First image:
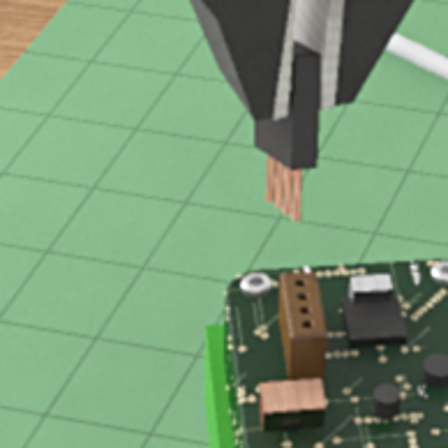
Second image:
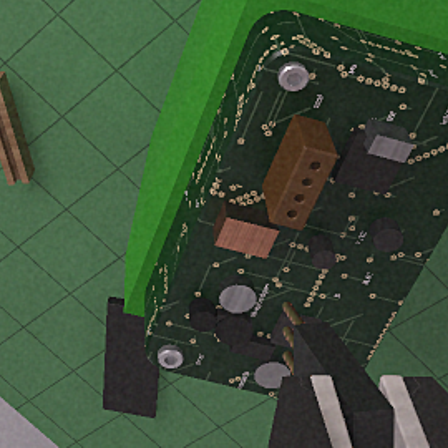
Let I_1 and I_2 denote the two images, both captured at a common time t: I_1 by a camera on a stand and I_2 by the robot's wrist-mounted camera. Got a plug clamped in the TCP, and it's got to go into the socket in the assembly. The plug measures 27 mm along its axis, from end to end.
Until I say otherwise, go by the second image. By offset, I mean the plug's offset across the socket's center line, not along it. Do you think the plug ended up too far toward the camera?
No
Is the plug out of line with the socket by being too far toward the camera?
No
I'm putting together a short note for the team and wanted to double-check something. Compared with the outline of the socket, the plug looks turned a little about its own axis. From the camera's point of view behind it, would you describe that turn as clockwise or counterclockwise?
Counterclockwise
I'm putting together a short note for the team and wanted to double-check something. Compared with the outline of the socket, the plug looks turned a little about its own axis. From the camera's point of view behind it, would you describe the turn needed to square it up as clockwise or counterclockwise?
Clockwise
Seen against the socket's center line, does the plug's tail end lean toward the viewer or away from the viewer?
toward
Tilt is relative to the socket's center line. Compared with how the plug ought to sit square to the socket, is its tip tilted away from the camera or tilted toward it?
Away from the camera
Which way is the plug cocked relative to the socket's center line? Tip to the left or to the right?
left
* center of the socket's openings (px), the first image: (303, 303)
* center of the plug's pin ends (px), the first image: (283, 210)
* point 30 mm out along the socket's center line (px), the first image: (311, 162)
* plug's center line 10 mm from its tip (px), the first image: (285, 149)
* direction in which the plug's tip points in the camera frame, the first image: [-0.08, 0.98, 0.20]
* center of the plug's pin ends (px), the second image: (287, 343)
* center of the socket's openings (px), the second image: (303, 191)
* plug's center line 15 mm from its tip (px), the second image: (329, 410)
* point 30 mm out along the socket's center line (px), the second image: (348, 342)
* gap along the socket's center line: 26.0 mm
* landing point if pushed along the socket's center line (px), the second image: (260, 214)
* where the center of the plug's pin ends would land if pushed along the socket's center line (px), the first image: (277, 332)
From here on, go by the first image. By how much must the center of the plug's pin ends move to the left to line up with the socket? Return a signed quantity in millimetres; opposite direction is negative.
-4.1
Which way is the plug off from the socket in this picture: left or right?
left
